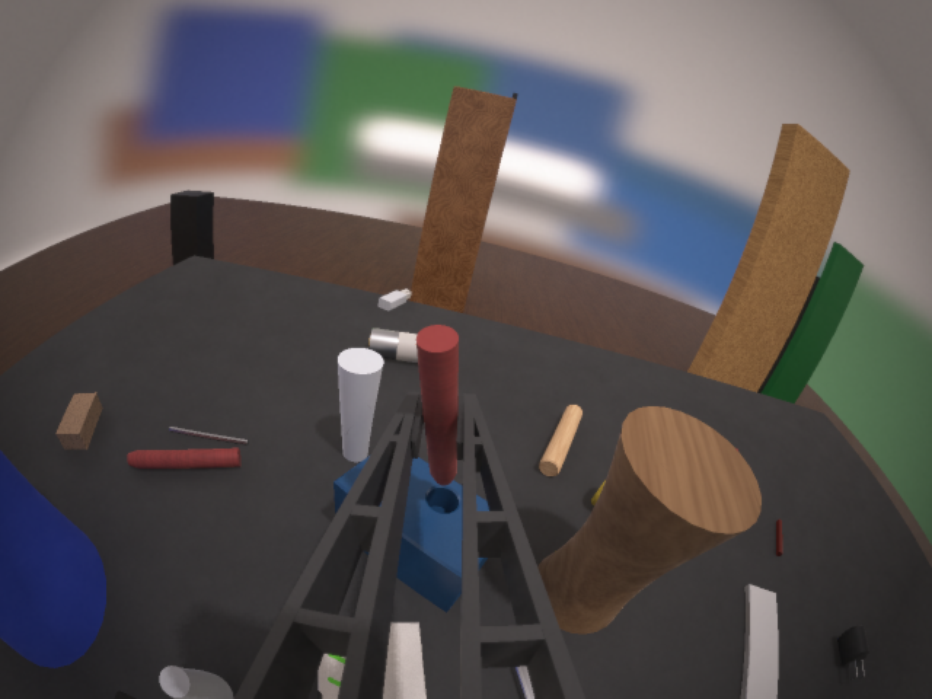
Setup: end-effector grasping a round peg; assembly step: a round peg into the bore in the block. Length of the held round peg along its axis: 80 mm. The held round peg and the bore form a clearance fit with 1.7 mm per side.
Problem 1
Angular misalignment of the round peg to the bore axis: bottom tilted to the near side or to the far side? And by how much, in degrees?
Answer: 14° to the far side
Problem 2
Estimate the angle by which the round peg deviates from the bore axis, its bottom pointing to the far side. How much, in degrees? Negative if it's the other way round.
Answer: 14
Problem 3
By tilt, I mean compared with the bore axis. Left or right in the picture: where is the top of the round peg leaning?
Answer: Left
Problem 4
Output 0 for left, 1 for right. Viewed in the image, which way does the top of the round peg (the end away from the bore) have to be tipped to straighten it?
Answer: 1
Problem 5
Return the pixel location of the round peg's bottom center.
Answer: (444, 477)
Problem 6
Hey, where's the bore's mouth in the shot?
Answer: (443, 499)
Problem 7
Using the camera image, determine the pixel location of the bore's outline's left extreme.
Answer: (427, 494)
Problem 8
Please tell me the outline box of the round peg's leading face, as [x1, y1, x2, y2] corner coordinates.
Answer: [434, 469, 453, 485]
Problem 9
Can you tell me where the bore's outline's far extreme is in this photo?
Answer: (446, 487)
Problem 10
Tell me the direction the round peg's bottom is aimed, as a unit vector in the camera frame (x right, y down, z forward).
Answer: [-0.02, 0.74, 0.67]
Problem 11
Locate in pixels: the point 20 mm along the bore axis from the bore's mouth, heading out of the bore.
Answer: (451, 472)
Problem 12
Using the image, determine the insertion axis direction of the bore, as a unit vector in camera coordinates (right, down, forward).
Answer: [-0.22, 0.84, 0.49]
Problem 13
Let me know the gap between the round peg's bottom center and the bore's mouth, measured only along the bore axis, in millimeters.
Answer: 15.7
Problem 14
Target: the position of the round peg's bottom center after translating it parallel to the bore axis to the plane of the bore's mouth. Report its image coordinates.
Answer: (438, 497)
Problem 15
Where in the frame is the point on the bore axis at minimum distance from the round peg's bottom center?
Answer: (449, 478)
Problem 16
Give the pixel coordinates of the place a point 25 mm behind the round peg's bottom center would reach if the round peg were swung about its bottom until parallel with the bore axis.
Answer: (455, 438)
